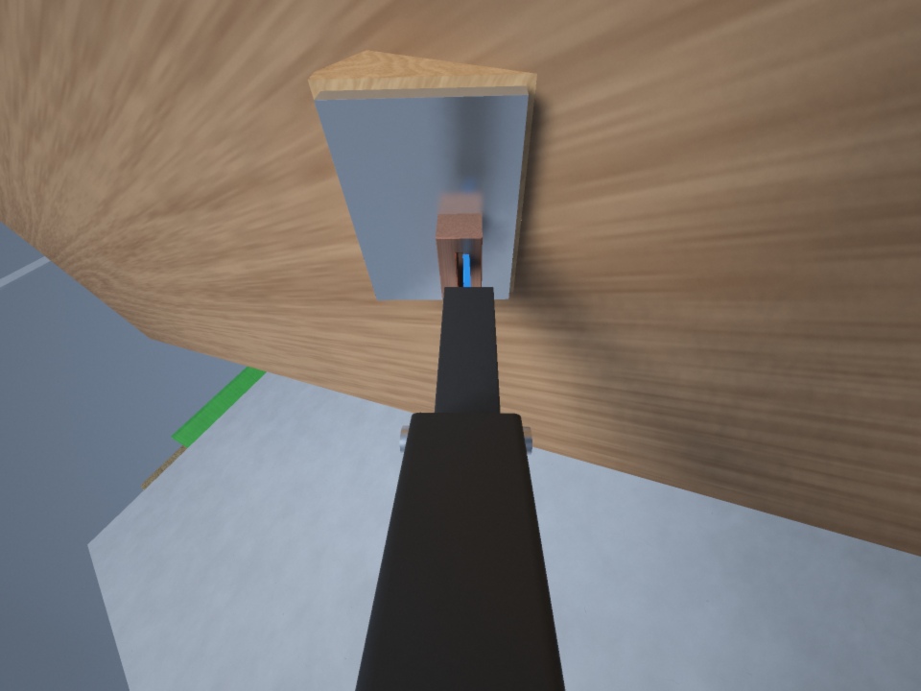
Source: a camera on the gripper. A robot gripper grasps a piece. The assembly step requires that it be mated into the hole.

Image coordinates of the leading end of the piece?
(466, 280)

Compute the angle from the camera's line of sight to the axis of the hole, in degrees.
43 degrees

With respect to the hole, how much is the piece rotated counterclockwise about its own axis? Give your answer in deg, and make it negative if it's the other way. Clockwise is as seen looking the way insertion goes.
-1

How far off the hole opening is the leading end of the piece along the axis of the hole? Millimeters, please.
1 mm

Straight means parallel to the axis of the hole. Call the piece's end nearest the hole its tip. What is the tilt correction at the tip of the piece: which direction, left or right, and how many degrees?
Right, 2°

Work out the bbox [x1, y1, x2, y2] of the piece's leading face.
[463, 254, 469, 304]

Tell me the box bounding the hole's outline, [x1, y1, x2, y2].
[455, 253, 465, 303]

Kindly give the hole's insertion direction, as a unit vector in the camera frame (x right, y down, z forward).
[0.01, -0.79, 0.62]

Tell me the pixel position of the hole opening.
(460, 280)

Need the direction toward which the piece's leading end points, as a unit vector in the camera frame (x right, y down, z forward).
[-0.03, -0.77, 0.64]

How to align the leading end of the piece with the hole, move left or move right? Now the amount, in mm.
Left, 2 mm

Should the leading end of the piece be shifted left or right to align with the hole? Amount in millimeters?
Left, 2 mm

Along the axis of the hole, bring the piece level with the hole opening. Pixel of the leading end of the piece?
(466, 279)
